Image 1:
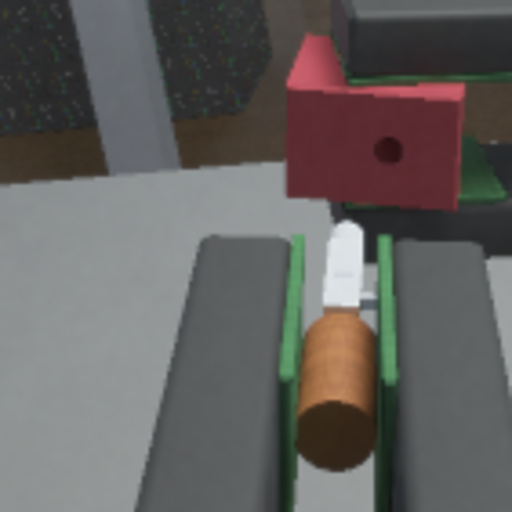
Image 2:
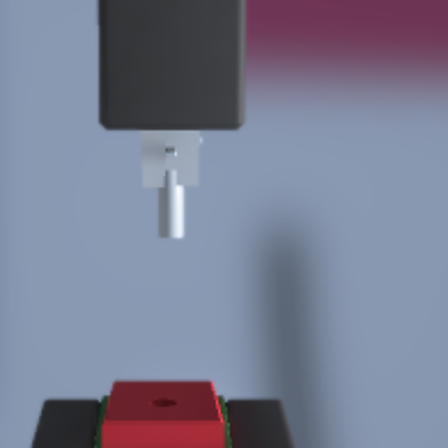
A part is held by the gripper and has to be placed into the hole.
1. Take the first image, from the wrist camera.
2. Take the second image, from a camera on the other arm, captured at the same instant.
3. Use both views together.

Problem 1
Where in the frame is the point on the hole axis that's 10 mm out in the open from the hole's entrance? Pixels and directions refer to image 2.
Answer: [162, 348]

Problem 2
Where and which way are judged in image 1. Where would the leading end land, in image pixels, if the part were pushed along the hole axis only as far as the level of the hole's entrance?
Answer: [368, 141]

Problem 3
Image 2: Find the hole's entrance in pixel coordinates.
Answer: [162, 402]

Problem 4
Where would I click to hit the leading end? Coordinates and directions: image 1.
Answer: [346, 236]

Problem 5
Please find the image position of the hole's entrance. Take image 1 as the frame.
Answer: [389, 150]

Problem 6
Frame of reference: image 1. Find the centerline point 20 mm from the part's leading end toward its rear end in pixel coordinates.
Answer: [341, 321]

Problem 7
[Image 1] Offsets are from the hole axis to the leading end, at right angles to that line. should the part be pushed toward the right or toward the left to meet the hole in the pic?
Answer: toward the right

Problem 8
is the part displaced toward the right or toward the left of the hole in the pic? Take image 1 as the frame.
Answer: toward the left

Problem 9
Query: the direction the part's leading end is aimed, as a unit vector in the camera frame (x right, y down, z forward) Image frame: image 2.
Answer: [0.00, 0.99, 0.10]

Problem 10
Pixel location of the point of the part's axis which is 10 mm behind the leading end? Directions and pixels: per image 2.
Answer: [170, 182]

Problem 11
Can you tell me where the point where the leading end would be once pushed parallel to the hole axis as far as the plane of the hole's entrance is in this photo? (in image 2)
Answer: [170, 397]

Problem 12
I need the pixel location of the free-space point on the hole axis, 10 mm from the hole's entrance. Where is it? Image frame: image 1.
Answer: [383, 179]

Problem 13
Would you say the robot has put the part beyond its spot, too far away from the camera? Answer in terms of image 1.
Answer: No

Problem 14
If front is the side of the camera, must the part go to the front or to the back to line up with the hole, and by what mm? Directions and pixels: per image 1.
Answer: To the back, 0.8 mm.

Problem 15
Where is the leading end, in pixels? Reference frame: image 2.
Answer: [170, 236]
